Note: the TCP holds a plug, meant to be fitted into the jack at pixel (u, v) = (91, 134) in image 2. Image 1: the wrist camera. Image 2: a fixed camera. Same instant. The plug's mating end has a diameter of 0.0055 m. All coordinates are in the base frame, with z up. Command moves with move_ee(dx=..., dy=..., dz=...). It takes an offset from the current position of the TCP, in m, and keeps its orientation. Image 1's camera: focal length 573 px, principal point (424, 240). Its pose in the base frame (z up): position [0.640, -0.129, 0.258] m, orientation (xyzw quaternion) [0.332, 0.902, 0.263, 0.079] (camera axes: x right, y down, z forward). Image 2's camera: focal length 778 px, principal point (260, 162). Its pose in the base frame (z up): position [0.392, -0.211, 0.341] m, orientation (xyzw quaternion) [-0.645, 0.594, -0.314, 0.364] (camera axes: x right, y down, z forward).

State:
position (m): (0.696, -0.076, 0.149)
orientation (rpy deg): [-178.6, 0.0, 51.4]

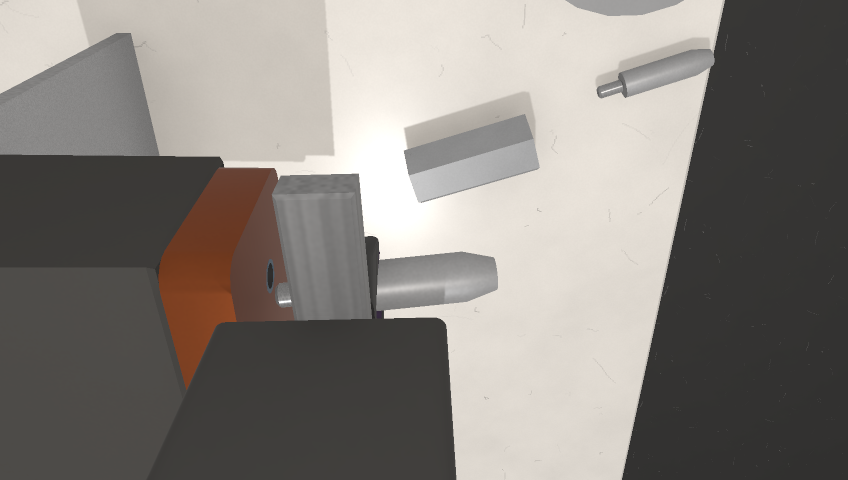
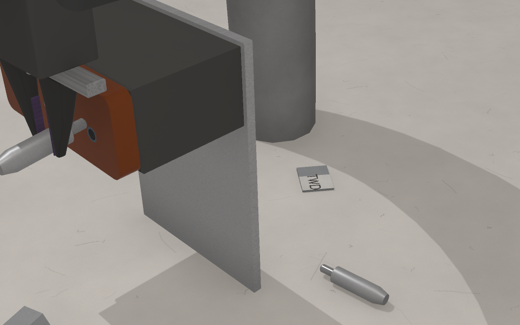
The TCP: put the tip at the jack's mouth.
move_ee(dx=0.003, dy=-0.002, dz=-0.008)
